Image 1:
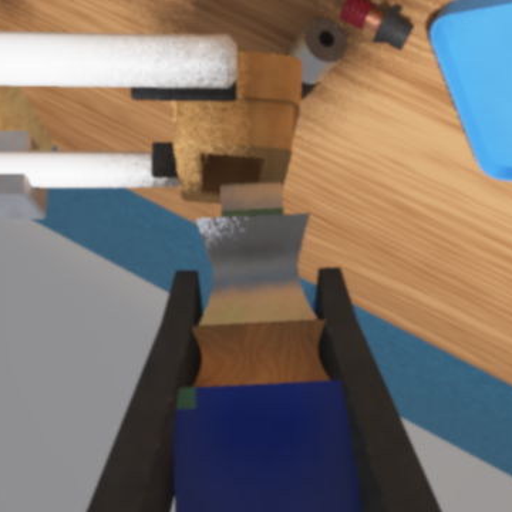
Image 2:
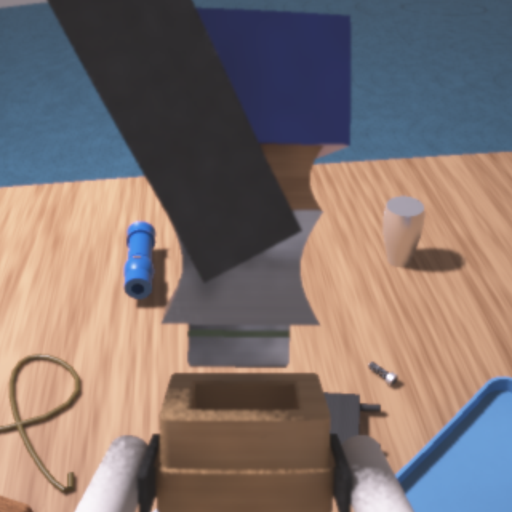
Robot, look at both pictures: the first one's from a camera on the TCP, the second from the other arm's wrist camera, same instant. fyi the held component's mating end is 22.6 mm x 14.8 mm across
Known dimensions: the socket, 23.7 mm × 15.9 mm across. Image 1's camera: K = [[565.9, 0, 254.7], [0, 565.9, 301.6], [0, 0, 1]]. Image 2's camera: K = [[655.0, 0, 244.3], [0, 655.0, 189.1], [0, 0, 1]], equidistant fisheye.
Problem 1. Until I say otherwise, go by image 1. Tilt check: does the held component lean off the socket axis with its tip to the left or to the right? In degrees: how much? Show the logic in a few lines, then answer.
Tip at [251, 199]
50 mm back along its center line: [261, 394]
If it were straight, that would be at [239, 393]
The difference has a component of 22.8 px to the right
At about 4.15 px/mm, that's 22.8 / 4.15 = 5.5 mm
Its back end leans asin(5.5 / 50) = 6° that way, so its tip points to the left
So: left, 6°
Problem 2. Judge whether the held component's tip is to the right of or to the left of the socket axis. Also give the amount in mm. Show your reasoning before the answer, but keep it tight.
Tip at [251, 199], socket at [231, 178]
Gap along the axis ≈ 6.4 mm
Pushed straight in, it lands at [253, 176]
Its miss has a component of 21.6 px to the right
Scale that way ≈ 3.79 px/mm
Offset = 21.6 / 3.79 = 5.7 mm
So: right, 5.7 mm
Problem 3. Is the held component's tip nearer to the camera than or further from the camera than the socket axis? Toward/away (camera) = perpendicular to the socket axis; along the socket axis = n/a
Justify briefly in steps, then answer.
Image 1: tip at [251, 199], socket at [231, 178]
Image 2: tip at [236, 360], socket at [244, 395]
Let g be the gap along the axis, d the offset away from image 1's camera, and s the offset to the right in image 1
s ≈ 5.7 mm
In image 1 it looks 5.0 mm out along the axis: 0.9 g + 0.43 d - 0.01 s = 5.0
In image 2 it looks -1.9 mm across the axis (right is positive): 1.0 d - 0.01 s = -1.9
Solving: g = 6.5 mm, d = -1.8 mm
So: nearer
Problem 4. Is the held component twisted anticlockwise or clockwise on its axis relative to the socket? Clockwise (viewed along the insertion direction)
anticlockwise
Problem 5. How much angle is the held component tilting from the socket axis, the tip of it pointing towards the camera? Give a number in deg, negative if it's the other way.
1
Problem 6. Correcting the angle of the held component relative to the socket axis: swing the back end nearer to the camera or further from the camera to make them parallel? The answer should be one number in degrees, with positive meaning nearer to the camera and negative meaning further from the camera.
1
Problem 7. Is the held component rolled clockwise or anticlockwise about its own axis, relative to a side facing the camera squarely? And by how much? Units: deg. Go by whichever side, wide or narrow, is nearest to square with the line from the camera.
0°
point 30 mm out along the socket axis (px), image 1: [223, 287]
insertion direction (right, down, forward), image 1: [0.06, -0.97, 0.23]
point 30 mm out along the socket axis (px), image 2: [244, 266]
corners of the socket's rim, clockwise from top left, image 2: [195, 381], [294, 381], [299, 408], [189, 408]
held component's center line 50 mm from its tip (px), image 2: [241, 144]
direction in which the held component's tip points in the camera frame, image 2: [-0.02, 1.00, -0.03]
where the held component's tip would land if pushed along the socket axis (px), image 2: [236, 385]
